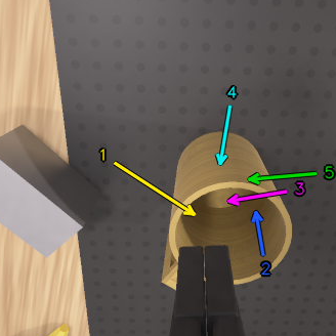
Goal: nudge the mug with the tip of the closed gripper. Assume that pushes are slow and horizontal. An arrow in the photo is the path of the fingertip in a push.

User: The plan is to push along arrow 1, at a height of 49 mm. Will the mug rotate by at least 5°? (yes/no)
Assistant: yes
